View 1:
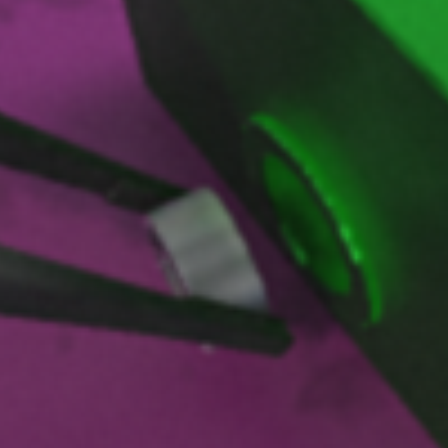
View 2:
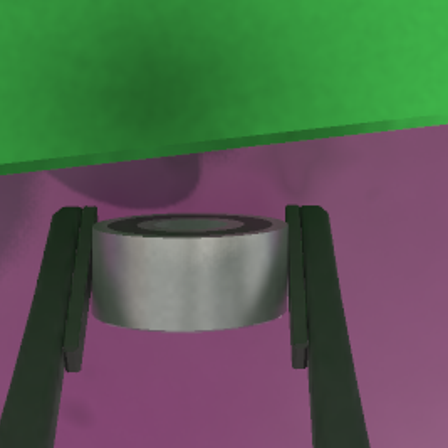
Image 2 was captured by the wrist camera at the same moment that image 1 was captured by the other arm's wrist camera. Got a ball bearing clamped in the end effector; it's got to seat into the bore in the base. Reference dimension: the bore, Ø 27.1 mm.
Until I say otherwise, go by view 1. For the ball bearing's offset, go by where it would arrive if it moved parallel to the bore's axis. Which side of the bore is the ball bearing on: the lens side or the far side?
the far side
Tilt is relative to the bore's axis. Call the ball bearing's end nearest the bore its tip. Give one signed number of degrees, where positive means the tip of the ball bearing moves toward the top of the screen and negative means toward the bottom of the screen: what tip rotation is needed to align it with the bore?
5
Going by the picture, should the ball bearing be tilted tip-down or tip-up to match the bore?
tip-up
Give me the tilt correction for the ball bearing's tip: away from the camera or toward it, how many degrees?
Away from the camera, 4°
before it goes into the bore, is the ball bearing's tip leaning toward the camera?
yes
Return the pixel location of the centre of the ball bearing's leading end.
[236, 256]
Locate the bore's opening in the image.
[303, 227]
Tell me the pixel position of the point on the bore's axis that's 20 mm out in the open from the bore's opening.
[205, 284]
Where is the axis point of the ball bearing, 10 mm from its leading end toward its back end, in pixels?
[185, 281]
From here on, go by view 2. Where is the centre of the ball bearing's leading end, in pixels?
[190, 224]
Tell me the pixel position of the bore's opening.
[212, 135]
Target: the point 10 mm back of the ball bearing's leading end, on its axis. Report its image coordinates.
[190, 299]
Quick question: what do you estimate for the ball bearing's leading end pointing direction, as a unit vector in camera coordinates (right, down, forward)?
[0.00, -1.00, 0.03]
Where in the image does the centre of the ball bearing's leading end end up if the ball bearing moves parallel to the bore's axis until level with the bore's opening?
[181, 137]
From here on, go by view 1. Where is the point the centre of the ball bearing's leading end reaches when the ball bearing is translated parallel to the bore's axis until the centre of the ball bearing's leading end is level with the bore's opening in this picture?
[292, 223]
